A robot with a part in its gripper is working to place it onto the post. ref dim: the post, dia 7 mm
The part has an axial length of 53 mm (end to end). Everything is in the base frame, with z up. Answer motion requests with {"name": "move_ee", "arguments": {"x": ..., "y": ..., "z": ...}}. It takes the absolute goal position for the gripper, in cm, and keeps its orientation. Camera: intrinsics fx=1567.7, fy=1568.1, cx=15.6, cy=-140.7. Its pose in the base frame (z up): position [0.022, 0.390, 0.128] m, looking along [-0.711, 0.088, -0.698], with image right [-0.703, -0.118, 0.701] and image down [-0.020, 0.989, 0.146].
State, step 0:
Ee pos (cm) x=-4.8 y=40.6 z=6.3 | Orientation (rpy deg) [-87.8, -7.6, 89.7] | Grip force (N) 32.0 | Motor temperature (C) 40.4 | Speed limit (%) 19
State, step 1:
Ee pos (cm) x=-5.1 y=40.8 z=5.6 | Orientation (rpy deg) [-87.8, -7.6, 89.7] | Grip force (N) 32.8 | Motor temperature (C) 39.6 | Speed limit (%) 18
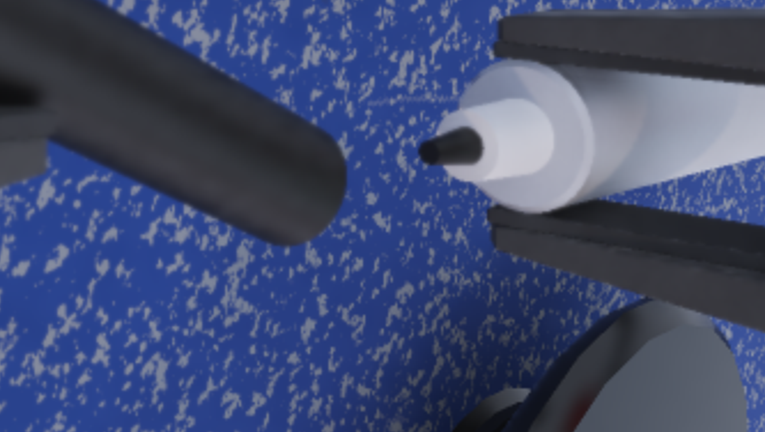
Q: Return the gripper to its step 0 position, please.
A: {"name": "move_ee", "arguments": {"x": -4.8, "y": 40.6, "z": 6.3}}

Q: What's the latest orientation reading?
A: [-87.8, -7.6, 89.7]

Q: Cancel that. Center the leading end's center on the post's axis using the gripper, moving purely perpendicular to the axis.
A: {"name": "move_ee", "arguments": {"x": -5.1, "y": 40.7, "z": 5.7}}
